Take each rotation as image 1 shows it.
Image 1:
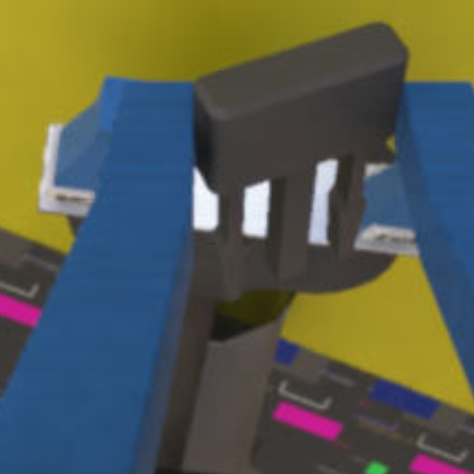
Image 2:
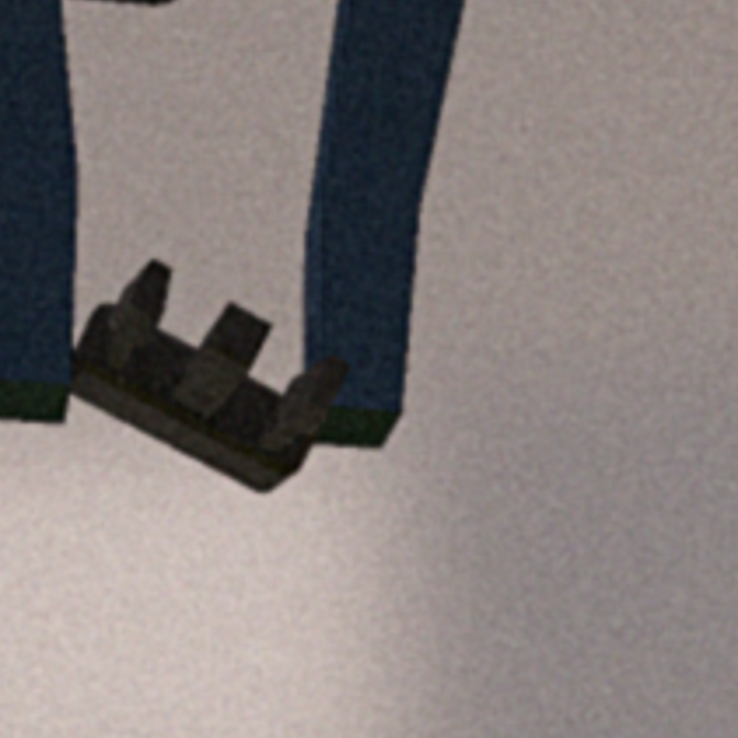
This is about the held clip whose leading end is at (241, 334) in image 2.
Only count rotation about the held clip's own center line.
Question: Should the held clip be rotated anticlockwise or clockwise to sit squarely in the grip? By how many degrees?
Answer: Clockwise, 23 degrees
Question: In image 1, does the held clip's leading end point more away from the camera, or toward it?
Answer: Away
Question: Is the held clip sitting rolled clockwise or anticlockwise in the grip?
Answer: Anticlockwise
